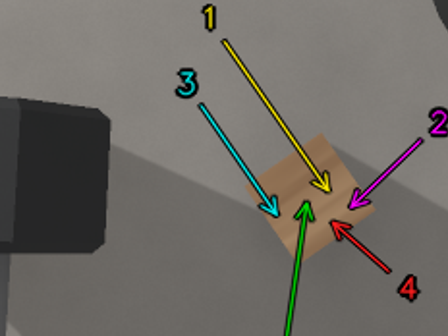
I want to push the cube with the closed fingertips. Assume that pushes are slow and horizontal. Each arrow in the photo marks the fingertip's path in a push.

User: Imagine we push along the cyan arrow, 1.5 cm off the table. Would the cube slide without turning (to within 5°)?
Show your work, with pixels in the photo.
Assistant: The push goes from [201, 105] to [276, 214].
In the photo, it goes mostly down.
The center of mass is at [309, 199].
The push's line passes left of the center of mass.
Pushing down, left of the center of mass, turns it counterclockwise.
Answer: No
